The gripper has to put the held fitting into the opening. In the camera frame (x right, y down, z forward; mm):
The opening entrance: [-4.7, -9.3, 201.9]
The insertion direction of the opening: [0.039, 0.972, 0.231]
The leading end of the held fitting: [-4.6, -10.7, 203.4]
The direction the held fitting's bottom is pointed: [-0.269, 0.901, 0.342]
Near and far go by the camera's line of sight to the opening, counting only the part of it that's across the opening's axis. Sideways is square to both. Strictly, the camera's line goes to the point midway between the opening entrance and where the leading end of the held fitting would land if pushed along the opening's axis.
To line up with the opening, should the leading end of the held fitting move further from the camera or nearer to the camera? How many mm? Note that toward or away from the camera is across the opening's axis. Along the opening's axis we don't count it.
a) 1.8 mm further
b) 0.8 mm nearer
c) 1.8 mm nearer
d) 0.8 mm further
c
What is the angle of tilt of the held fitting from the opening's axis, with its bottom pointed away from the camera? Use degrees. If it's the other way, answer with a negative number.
8
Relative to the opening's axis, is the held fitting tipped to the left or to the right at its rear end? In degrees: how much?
right, 18°
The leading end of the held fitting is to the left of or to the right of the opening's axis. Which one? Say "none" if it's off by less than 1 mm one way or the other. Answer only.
none
